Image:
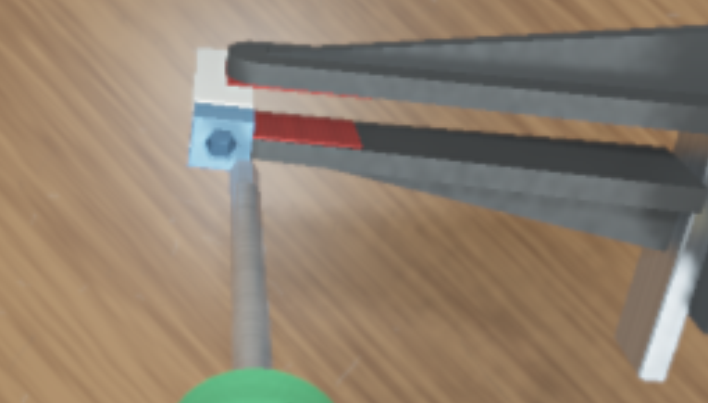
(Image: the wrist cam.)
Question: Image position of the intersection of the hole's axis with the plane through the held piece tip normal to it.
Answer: (220, 155)

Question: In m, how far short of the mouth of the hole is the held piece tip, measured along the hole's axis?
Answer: 0.0041 m

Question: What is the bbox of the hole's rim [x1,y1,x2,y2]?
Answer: [205, 132, 236, 159]

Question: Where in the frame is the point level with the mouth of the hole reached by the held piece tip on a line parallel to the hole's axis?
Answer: (243, 160)

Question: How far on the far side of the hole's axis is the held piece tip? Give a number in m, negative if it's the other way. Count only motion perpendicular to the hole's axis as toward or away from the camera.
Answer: 0.0031

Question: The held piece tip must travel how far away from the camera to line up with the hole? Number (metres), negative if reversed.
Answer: -0.0031

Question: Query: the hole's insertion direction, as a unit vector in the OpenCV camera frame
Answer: [0.07, -0.37, 0.92]

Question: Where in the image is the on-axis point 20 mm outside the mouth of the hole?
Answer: (220, 196)

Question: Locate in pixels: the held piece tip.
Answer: (244, 170)

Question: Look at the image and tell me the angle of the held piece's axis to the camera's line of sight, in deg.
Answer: 26 deg

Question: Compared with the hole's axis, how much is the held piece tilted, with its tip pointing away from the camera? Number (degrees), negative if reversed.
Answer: 1

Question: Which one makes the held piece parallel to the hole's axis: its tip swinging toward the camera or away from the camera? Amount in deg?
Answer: toward, 1 deg

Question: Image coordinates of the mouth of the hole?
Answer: (220, 145)

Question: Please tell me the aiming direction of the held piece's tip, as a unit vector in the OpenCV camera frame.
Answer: [0.07, -0.36, 0.93]
